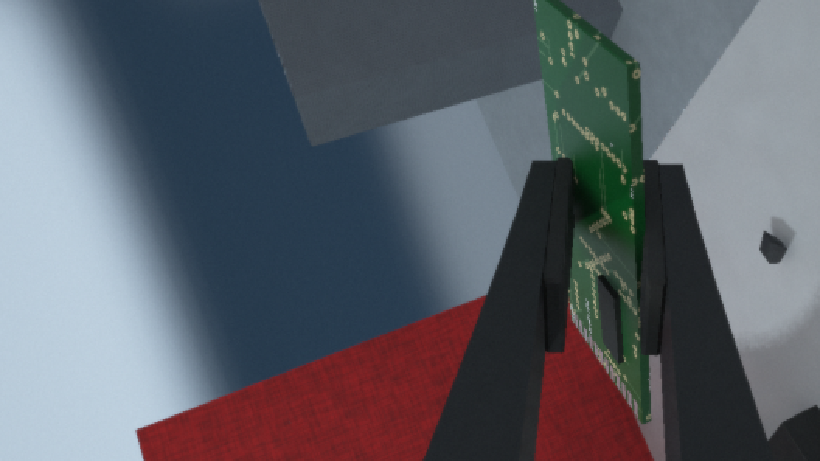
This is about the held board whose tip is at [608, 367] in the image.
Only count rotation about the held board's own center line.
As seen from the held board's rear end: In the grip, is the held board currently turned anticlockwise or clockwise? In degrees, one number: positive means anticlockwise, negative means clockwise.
28

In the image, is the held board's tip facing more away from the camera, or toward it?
away
